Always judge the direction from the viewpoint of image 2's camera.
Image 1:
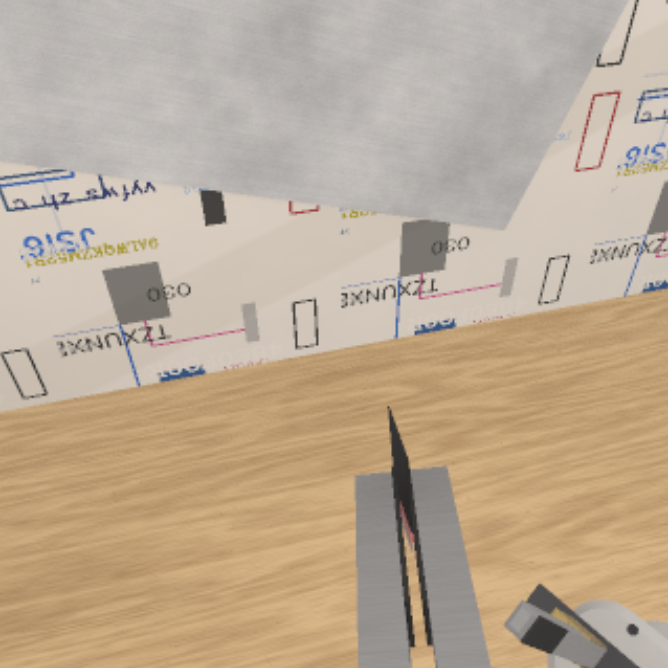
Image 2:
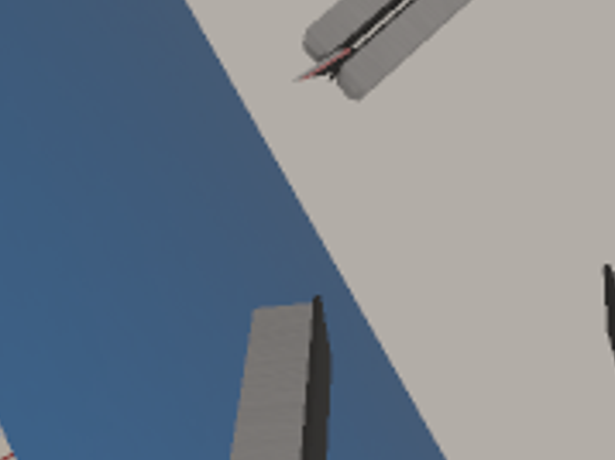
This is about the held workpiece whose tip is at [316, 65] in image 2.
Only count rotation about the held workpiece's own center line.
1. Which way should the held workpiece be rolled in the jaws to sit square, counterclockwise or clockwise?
counterclockwise
